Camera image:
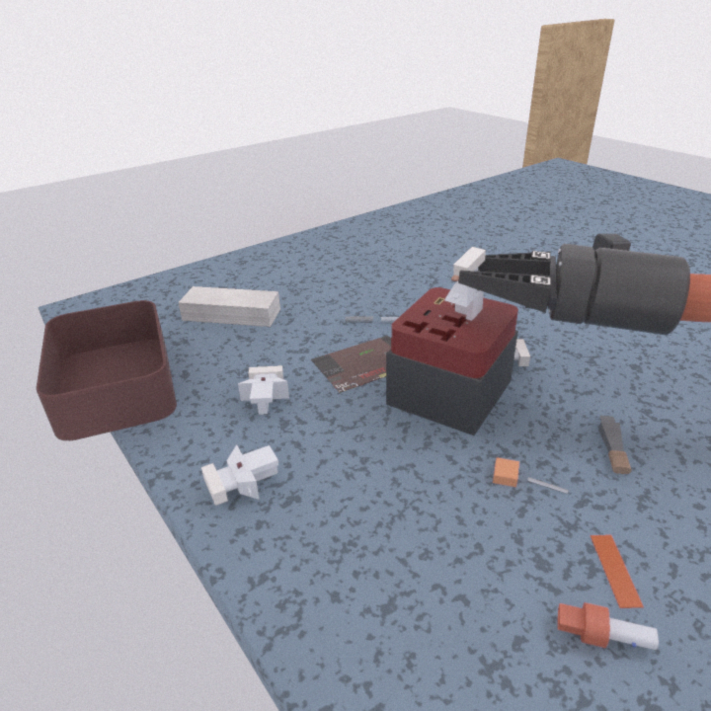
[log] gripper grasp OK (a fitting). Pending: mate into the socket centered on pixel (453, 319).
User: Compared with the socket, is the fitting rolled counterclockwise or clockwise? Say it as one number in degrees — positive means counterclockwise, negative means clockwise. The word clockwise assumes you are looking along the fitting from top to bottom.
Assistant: -4.0
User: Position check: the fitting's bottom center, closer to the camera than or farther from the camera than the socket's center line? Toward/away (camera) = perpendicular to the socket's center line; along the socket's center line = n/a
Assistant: farther
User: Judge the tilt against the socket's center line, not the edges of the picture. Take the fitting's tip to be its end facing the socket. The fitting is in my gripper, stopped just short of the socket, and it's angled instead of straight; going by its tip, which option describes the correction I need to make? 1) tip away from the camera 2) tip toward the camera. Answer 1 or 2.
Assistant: 2
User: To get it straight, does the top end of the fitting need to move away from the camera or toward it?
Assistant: Away
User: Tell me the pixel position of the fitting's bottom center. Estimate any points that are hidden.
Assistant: (467, 312)
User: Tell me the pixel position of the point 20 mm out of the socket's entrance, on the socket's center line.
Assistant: (454, 301)
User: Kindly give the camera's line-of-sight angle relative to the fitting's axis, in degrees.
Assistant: 54.6°
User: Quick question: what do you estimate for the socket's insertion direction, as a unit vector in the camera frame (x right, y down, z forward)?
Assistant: [0.02, 0.83, 0.56]
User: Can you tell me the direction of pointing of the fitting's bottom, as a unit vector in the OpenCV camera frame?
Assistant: [0.08, 0.77, 0.64]
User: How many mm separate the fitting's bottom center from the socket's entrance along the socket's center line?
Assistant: 7 mm
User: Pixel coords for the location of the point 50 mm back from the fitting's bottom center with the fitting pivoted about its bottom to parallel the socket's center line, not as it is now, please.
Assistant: (471, 265)
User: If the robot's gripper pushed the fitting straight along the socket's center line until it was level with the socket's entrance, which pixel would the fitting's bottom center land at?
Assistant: (466, 318)
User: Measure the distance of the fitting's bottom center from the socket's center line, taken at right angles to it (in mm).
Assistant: 13 mm
